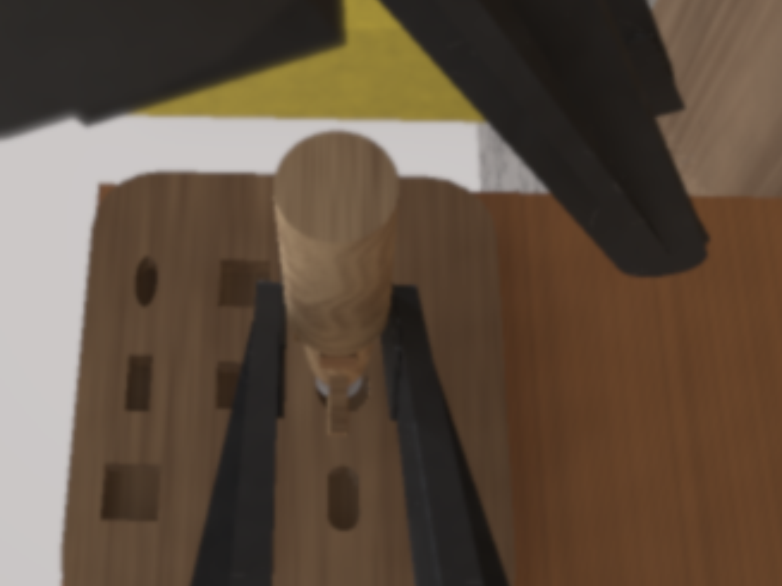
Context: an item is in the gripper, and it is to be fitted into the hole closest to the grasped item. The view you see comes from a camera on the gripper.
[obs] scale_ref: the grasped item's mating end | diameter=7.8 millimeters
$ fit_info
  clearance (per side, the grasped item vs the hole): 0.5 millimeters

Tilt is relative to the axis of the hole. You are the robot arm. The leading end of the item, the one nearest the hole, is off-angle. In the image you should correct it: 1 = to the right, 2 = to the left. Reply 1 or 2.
2
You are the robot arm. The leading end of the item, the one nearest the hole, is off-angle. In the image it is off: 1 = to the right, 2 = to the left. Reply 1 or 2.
1
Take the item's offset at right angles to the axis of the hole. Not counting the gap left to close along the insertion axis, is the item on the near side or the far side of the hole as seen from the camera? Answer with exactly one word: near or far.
near
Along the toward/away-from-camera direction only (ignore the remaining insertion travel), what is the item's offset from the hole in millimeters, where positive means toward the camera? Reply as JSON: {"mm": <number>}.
{"mm": 1}
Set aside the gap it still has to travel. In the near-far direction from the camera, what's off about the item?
It's too near the camera.
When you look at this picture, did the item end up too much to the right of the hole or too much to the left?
left
